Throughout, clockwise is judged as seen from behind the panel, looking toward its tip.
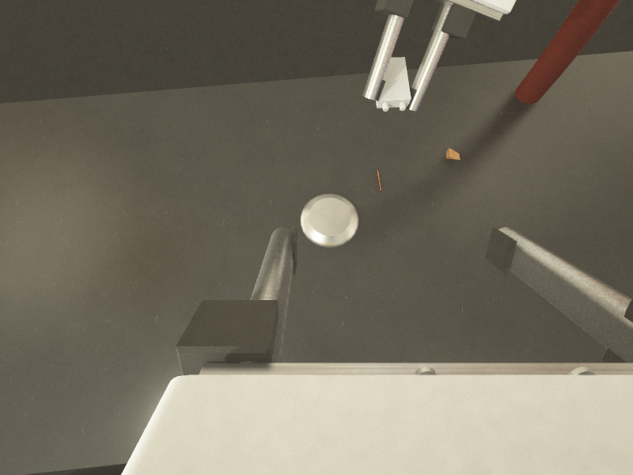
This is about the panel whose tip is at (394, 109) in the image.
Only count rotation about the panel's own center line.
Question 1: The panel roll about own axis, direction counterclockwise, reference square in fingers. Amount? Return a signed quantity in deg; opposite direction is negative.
-18
